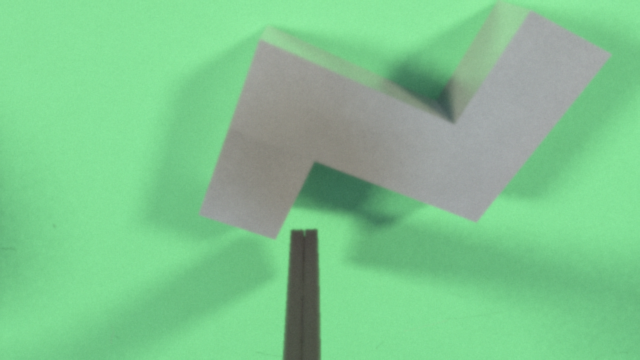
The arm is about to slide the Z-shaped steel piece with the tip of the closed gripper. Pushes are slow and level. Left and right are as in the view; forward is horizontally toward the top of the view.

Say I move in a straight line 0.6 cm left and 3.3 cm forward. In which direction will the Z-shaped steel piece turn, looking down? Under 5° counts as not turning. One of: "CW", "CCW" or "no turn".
CW
